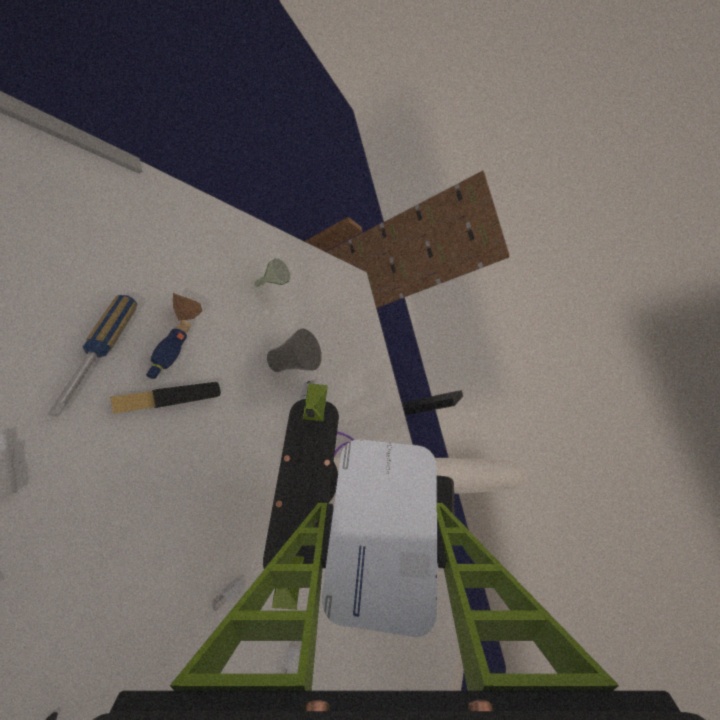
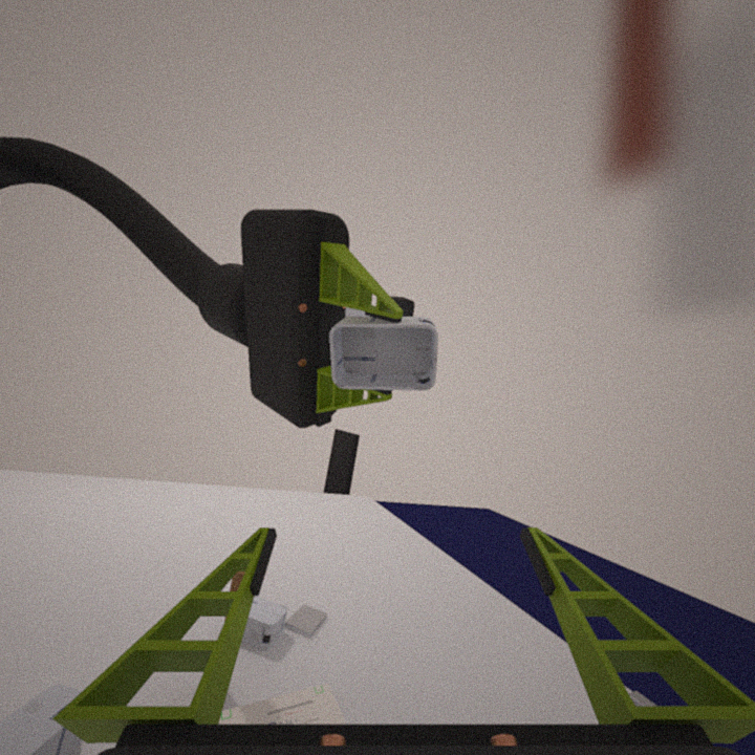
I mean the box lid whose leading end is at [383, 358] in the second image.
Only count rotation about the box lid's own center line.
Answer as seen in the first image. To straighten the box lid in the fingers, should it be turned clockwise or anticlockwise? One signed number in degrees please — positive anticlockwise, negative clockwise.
6
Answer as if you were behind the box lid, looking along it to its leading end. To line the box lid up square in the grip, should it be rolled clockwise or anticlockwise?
anticlockwise
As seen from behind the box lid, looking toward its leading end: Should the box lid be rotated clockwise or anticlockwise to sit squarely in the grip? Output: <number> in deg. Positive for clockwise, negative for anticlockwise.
-6
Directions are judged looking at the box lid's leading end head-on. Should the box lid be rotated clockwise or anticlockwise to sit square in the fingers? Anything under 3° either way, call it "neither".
clockwise
